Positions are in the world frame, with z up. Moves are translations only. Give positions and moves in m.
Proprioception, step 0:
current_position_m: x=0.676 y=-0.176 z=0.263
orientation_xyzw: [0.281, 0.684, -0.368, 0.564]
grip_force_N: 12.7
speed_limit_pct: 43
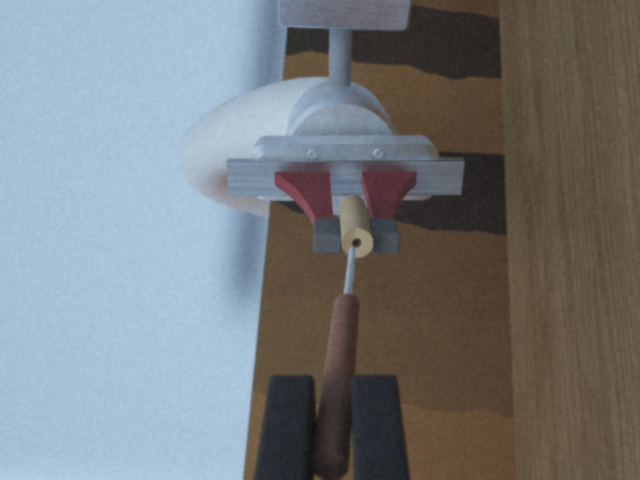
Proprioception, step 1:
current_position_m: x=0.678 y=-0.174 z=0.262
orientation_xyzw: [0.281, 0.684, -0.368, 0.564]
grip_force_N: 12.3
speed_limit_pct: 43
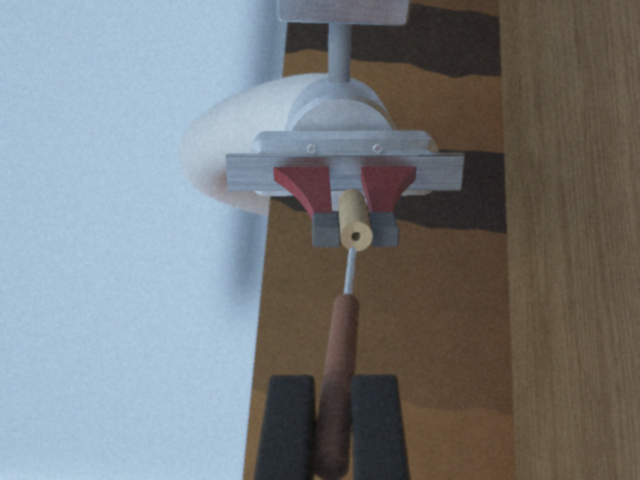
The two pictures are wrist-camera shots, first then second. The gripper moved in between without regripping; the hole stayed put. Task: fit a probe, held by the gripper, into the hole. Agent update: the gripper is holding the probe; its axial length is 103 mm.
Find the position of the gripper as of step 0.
x=0.676 y=-0.176 z=0.263
